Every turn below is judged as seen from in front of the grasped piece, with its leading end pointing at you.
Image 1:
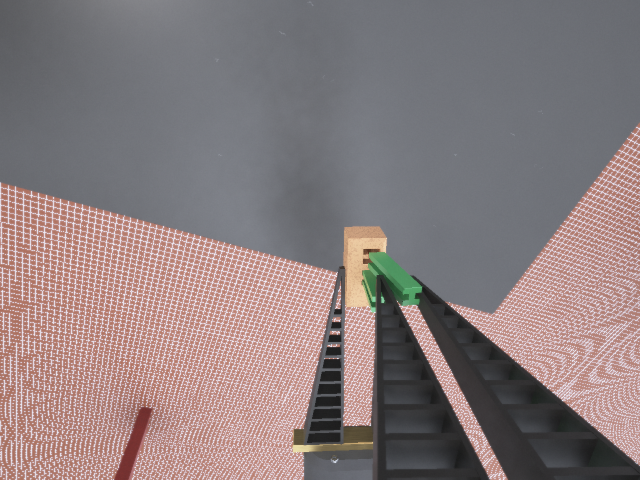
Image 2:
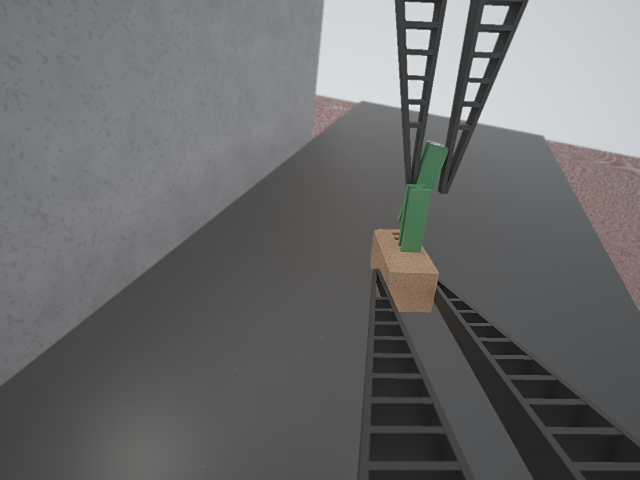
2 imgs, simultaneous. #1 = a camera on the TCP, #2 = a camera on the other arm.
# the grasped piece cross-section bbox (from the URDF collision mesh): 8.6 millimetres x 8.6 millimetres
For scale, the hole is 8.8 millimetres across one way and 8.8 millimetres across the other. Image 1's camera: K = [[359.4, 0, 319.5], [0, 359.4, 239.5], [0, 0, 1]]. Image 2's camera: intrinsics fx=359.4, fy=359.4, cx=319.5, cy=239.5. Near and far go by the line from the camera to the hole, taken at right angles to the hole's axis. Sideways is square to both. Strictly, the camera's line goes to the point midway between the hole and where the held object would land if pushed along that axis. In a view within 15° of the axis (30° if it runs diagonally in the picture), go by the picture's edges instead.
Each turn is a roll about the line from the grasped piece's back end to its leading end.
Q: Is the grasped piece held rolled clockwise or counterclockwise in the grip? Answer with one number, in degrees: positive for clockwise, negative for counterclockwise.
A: 0.0

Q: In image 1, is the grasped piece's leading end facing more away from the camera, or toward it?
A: away
